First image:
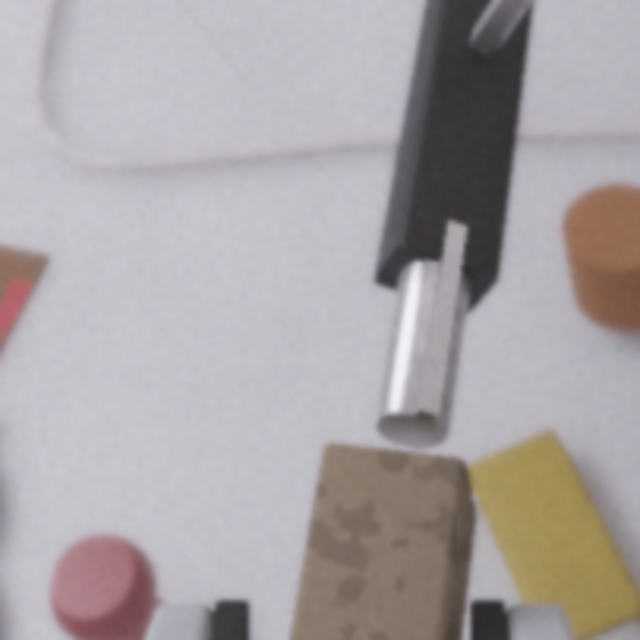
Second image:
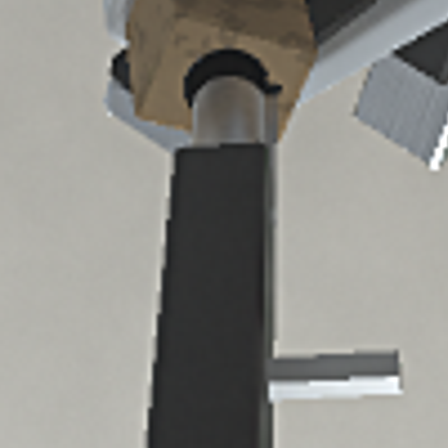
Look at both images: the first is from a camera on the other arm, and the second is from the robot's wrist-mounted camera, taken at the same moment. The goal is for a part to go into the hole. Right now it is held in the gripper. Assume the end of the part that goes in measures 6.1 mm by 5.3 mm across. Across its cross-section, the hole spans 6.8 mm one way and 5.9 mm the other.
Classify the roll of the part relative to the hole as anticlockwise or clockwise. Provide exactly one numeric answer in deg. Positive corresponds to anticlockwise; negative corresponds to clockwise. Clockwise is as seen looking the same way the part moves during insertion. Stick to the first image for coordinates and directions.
25
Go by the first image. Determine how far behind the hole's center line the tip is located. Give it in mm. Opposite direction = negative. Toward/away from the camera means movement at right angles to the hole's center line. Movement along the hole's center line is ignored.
0
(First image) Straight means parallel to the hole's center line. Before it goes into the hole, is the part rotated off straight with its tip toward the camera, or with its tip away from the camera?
It's rotated with its tip toward the camera.
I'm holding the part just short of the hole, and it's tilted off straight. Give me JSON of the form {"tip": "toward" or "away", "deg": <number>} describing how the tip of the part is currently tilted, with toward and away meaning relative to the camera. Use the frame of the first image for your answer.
{"tip": "toward", "deg": 7}
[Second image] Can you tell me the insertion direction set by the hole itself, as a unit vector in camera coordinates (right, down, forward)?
[-0.10, -0.44, 0.89]
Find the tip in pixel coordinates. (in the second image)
(230, 106)
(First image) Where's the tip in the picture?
(411, 431)
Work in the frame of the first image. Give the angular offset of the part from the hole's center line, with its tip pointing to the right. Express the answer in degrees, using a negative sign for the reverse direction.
-1
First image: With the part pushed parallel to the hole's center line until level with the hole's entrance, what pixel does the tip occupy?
(404, 476)
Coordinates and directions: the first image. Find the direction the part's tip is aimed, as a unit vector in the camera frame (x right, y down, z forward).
[-0.17, 0.74, -0.65]
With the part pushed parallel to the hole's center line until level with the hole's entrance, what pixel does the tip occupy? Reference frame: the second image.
(226, 84)
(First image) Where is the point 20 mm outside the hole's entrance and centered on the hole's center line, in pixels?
(442, 211)
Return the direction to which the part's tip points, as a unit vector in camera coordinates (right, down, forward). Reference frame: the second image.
[0.02, -0.41, 0.91]
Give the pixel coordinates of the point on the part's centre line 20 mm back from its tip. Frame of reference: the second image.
(221, 261)
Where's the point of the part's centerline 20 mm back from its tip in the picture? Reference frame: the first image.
(449, 191)
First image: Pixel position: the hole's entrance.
(403, 476)
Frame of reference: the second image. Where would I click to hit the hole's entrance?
(226, 85)
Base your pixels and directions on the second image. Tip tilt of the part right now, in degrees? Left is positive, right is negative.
-6°
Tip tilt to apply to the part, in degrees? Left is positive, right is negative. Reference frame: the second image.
+6°
